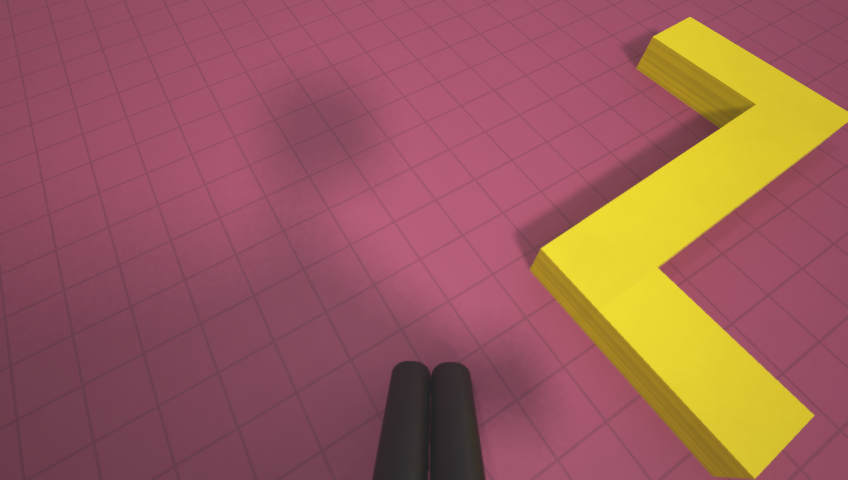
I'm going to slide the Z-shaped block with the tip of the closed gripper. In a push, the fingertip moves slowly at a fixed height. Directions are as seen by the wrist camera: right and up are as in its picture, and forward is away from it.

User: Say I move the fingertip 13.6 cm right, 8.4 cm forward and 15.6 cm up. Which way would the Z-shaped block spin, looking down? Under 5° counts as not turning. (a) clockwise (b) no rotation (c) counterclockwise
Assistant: a
